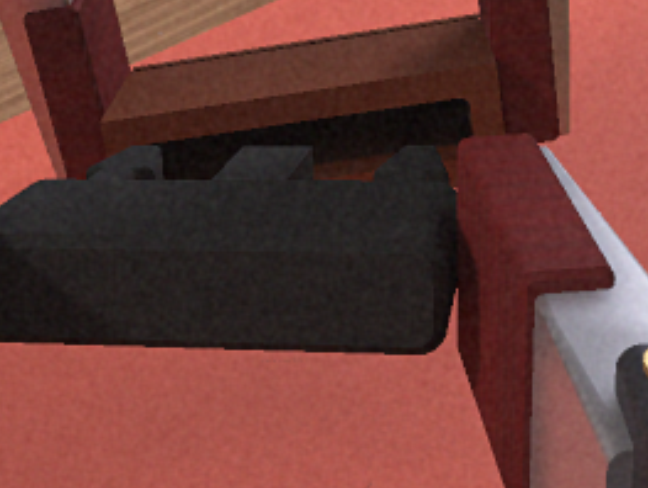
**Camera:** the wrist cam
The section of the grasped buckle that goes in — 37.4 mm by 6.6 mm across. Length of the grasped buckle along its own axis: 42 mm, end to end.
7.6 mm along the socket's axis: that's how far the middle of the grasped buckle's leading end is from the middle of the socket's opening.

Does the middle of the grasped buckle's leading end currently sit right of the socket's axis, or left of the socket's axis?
Left
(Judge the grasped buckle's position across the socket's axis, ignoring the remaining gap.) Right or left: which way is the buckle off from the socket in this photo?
It's off to the left.
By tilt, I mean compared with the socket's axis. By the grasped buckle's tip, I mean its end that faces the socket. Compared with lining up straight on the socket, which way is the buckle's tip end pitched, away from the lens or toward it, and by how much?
Away from the lens, 4°
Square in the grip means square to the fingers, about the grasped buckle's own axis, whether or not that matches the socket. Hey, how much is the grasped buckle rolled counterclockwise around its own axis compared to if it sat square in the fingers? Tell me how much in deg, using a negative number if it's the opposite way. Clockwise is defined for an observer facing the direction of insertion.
-1
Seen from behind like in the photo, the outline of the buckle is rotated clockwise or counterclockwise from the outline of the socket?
clockwise
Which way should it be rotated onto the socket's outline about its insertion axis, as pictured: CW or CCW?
CCW
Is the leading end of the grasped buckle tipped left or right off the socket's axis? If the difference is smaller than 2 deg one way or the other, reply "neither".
Right
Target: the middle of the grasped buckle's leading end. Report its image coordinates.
(280, 174)
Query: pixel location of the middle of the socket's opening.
(304, 151)
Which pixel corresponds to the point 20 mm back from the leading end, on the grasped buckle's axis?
(241, 224)
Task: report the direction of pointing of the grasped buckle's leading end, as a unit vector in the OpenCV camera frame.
[0.21, -0.25, 0.94]
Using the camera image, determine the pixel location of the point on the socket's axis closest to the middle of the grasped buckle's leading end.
(301, 173)
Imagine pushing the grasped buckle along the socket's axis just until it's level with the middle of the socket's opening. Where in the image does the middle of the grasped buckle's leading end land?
(284, 153)
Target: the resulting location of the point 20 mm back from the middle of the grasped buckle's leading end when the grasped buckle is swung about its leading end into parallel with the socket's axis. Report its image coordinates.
(268, 243)
